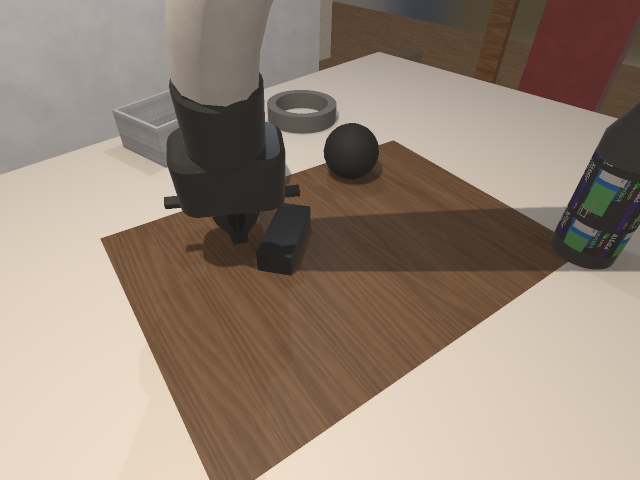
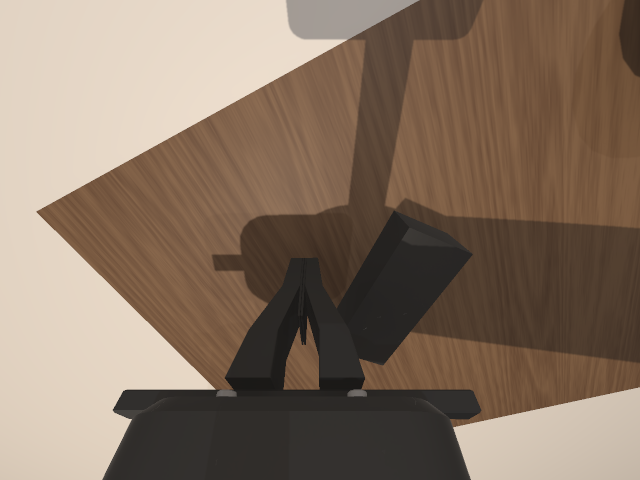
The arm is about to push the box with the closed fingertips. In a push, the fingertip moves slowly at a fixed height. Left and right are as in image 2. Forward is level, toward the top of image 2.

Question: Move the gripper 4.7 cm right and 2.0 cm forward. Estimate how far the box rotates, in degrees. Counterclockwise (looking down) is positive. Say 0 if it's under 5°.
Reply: -26
